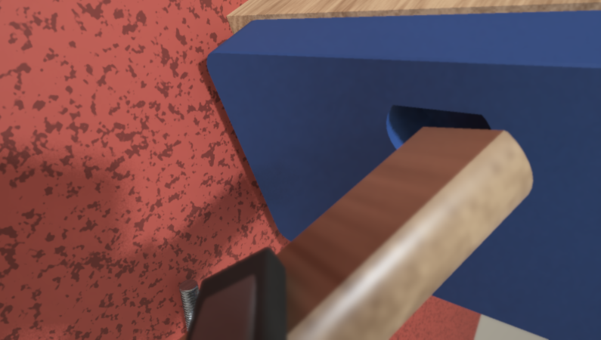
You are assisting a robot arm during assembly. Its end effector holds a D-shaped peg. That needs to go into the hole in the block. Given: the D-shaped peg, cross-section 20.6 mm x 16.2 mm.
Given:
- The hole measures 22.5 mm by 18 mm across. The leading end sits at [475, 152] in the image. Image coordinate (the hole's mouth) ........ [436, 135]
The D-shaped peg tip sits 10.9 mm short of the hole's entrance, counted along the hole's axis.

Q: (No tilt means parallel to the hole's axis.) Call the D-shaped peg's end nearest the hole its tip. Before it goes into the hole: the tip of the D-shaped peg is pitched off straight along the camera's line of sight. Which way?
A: Toward the lens

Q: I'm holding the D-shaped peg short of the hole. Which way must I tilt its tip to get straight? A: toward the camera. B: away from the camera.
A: B

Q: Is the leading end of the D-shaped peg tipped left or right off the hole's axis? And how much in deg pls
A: right, 16°

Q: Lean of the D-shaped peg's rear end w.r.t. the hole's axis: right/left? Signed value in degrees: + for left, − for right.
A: 16

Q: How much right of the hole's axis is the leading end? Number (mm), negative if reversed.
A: 7.7

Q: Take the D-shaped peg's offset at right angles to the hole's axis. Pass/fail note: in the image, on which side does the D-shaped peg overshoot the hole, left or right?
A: Right

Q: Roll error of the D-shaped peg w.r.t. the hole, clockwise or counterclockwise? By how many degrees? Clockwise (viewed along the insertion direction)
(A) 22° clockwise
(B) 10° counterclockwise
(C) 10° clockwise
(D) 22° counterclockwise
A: D

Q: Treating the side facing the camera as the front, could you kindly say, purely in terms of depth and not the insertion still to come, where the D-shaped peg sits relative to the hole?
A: In front of it

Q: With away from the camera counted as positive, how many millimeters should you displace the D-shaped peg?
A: 10.2 mm

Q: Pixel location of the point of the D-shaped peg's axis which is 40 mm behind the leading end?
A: [304, 314]

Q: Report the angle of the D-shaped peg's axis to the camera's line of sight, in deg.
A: 55°

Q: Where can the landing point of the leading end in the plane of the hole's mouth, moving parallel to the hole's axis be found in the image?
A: [493, 116]
